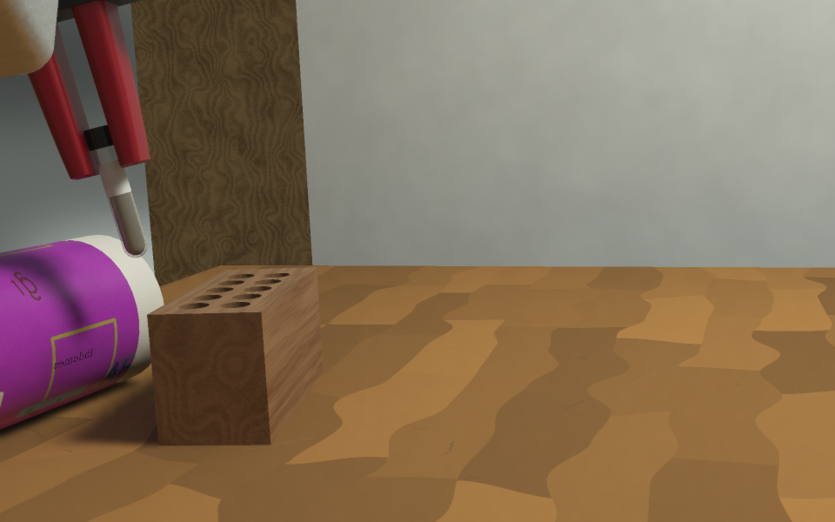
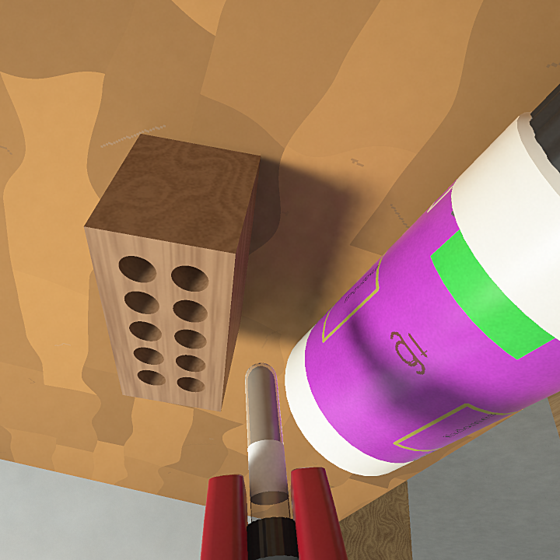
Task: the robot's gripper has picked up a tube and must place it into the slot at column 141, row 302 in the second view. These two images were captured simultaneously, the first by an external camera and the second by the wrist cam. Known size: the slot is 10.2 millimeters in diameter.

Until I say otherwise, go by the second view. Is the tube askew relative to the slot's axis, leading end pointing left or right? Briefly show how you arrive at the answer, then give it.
Leading end at (260, 365)
30 mm back along its center line: (268, 481)
If it were straight, that would be at (240, 482)
The difference has a component of 25.9 px right
At about 4.49 px/mm, that's 25.9 / 4.49 = 5.8 mm
Its tail end leans asin(5.8 / 30) = 11° that way, so its leading end points left
Answer: Left
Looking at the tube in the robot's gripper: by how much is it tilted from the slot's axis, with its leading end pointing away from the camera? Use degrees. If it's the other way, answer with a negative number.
4
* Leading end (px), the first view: (138, 257)
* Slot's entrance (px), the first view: (246, 296)
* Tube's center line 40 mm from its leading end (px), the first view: (103, 143)
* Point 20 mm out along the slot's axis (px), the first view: (242, 239)
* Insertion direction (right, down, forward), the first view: [0.05, 0.99, 0.16]
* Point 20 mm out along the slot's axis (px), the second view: (117, 362)
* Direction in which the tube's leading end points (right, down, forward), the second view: [-0.09, -0.72, 0.69]
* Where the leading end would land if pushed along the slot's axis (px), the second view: (267, 320)
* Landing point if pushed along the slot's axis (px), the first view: (142, 300)
